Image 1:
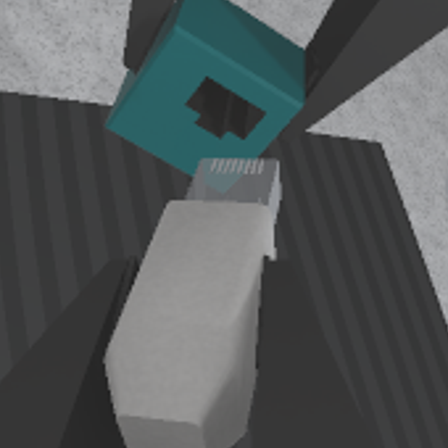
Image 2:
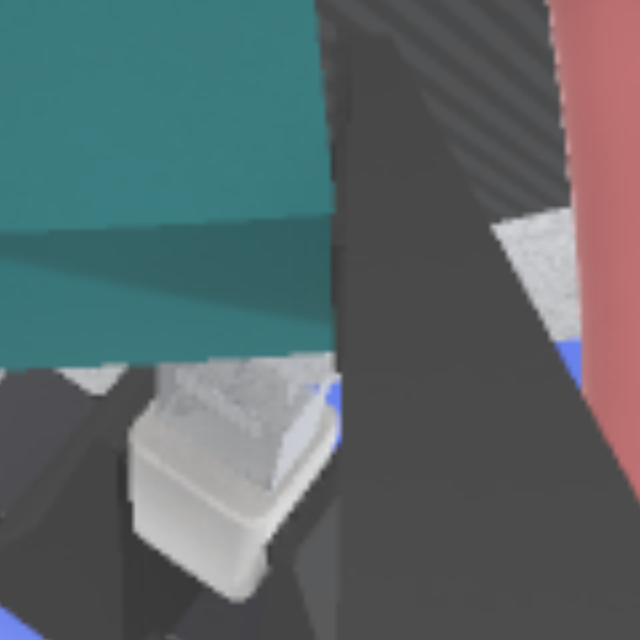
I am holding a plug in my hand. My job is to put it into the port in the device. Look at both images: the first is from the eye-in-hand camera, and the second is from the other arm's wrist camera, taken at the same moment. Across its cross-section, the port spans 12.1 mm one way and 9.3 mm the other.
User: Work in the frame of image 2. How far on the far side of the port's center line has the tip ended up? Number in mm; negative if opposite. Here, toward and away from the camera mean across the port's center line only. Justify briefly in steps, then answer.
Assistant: Image 2: tip at (245,359), port at (170,254)
Image 1: tip at (241,176), port at (225,108)
Let g be the gap along the axis, d the offset away from image 2's camera, and s the offset to the right in image 2
s ≈ 3.8 mm
In image 2 it looks 9.1 mm out along the axis: 0.45 g - 0.89 d + 0.04 s = 9.1
In image 1 it looks 9.5 mm out along the axis: 0.56 g + 0.7 d + 0.44 s = 9.5
Solving: g = 16.3 mm, d = -1.8 mm
=> -1.8
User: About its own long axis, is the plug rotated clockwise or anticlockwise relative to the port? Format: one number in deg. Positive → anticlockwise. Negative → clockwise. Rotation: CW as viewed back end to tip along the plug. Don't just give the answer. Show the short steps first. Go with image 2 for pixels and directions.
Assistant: Across its tip, its midline runs from (183,317) to (309,402)
Matched to the port, that would run from (168,360) to (322,357)
So it's rolled about 39° anticlockwise
=> 39
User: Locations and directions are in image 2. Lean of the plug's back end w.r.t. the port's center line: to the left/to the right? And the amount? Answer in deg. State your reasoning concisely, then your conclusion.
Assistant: Tip at (245,359)
30 mm back along its center line: (227,481)
If it were straight, that would be at (264,477)
The difference has a component of 37.5 px to the left
At about 10.71 px/mm, that's 37.5 / 10.71 = 3.5 mm
Its back end leans asin(3.5 / 30) = 7° that way, so its tip points to the right
=> left, 7 degrees
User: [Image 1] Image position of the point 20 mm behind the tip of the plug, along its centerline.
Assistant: (215,264)
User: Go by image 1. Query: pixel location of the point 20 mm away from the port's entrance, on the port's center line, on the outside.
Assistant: (211,185)
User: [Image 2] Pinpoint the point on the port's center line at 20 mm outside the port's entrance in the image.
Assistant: (196,365)
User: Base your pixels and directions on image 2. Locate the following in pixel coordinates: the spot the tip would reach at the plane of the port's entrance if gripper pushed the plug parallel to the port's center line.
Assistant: (231,268)
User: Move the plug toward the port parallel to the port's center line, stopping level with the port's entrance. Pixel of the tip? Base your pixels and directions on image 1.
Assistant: (249,115)
